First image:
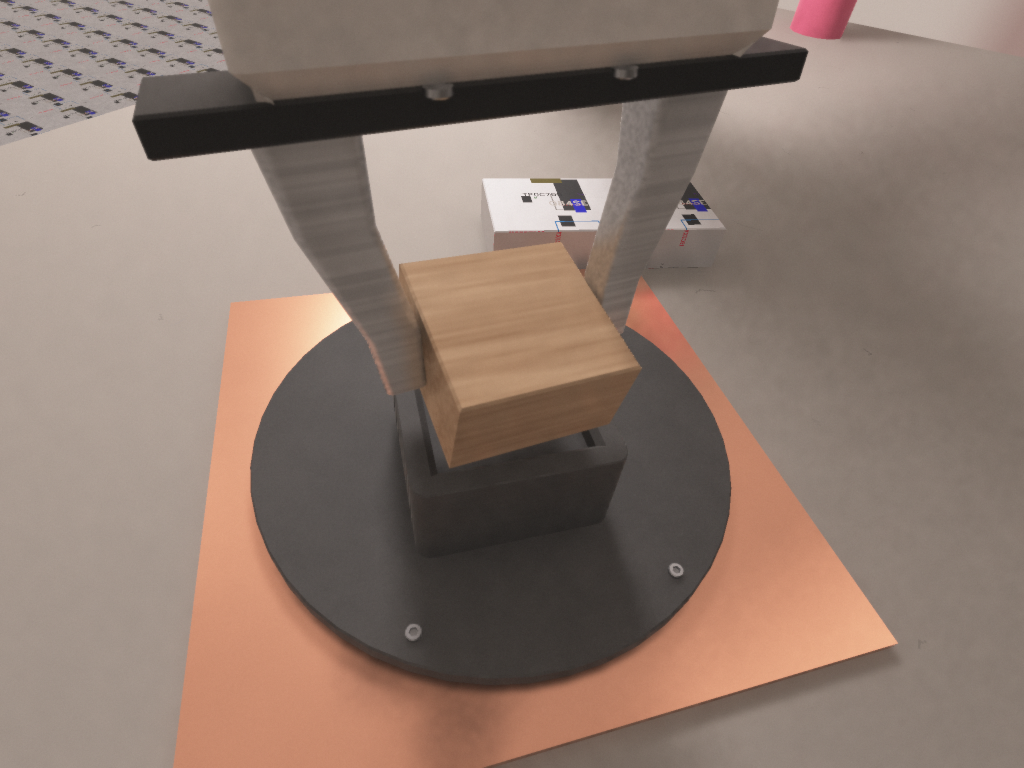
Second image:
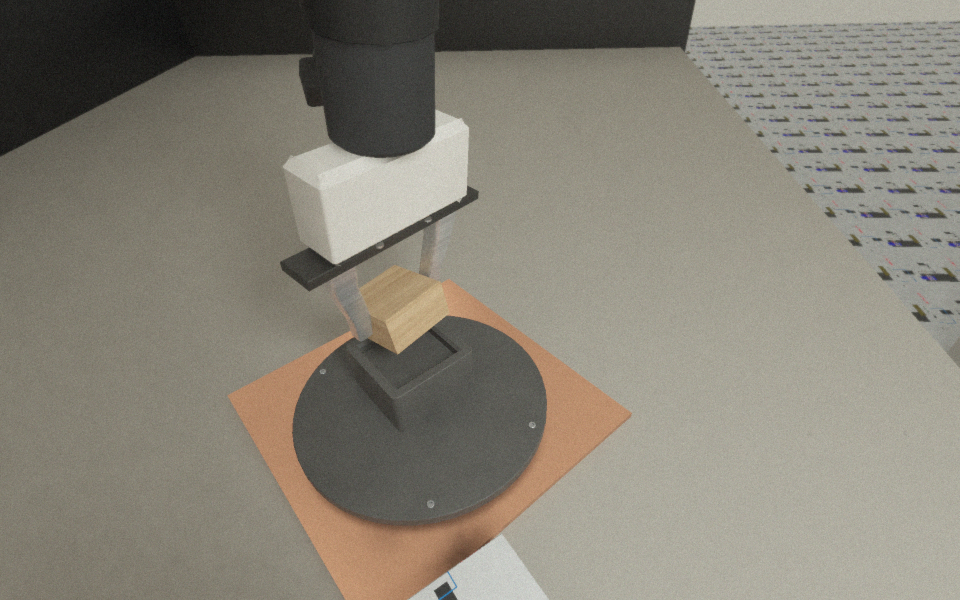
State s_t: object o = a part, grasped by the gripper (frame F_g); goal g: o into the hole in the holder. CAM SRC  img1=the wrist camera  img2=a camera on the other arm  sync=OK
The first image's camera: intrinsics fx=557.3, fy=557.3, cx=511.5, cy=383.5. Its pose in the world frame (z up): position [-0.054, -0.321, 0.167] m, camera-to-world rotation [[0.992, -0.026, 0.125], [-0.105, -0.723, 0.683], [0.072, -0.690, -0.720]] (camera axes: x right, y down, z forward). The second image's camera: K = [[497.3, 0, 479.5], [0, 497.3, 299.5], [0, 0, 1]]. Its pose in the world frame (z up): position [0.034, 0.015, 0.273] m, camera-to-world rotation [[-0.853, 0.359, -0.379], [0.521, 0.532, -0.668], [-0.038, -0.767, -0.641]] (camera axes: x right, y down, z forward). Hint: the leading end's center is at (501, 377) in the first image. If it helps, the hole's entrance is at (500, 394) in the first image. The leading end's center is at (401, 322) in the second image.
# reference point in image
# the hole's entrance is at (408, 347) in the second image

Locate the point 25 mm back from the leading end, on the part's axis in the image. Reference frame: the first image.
(517, 314)
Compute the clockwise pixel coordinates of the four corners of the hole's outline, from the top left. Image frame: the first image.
(413, 353), (549, 336), (597, 441), (437, 469)
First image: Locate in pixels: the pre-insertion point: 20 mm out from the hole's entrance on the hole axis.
(504, 345)
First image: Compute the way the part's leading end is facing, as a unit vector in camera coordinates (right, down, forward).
[-0.17, 0.58, 0.79]
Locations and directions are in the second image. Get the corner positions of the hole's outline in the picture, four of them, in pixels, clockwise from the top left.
(359, 345), (417, 314), (457, 349), (397, 386)
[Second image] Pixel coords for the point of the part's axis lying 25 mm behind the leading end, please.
(390, 291)
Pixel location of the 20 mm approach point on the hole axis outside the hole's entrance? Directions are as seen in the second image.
(403, 324)
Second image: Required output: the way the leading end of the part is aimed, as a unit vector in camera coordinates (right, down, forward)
[0.19, 0.80, 0.57]
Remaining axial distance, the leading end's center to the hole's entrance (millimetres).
15.4 mm
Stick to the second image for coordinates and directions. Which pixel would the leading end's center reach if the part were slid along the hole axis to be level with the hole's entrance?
(405, 339)
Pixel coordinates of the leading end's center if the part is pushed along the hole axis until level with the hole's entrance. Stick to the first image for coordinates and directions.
(497, 414)
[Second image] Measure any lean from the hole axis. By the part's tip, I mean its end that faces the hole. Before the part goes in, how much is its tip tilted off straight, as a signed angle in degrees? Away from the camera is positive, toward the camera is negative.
-6.0°
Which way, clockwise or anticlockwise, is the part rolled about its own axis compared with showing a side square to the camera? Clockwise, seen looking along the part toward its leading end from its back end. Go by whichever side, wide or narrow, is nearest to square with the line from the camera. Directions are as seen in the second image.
Anticlockwise
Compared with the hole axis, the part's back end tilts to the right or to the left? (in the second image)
Left
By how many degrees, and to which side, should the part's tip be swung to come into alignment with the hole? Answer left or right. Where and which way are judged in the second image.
7.3 degrees, left
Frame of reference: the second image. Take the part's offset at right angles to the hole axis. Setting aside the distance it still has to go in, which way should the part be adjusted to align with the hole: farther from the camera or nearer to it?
Nearer
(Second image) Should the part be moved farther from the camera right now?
No
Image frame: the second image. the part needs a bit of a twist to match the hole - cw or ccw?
cw
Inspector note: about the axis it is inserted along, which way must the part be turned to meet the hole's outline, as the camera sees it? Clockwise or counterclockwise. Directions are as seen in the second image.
clockwise
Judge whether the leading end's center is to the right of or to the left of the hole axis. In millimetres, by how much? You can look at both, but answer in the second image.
Left, 1.1 mm
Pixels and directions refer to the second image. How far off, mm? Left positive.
1.1 mm
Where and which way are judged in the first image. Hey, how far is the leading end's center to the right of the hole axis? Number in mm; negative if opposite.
-0.1
